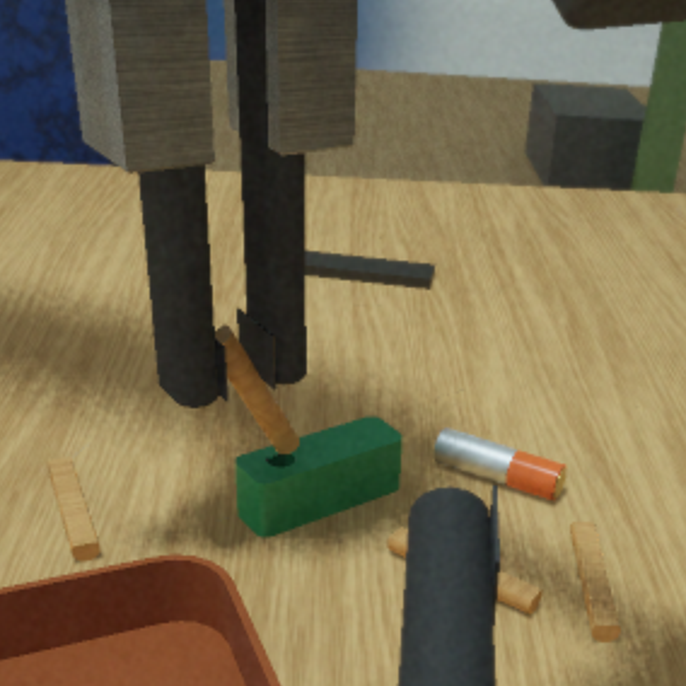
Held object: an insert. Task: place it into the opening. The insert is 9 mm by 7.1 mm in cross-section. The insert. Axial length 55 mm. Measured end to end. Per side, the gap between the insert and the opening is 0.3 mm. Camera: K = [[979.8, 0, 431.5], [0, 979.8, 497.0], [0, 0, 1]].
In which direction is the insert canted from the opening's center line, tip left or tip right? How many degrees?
right, 22°

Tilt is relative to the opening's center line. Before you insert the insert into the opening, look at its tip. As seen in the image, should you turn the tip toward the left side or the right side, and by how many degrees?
The left side, 22 degrees

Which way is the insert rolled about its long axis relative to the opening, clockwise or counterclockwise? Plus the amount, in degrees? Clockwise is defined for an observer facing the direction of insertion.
Can't tell exactly from this view: somewhere between 8° clockwise and 33° counterclockwise. I'd look again from closer, or from another side.

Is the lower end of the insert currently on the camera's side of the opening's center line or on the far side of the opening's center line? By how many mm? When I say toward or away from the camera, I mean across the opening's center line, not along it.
far side, 3 mm

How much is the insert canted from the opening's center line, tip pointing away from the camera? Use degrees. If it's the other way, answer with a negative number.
18
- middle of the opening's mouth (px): (280, 459)
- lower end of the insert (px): (287, 444)
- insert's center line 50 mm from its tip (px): (224, 346)
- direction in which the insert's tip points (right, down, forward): [0.27, 0.55, 0.79]
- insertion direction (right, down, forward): [-0.07, 0.82, 0.56]
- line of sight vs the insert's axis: 45°
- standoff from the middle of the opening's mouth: 4 mm
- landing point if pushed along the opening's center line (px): (287, 454)
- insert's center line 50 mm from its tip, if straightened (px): (285, 309)
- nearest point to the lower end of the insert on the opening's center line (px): (280, 448)
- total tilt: 28°
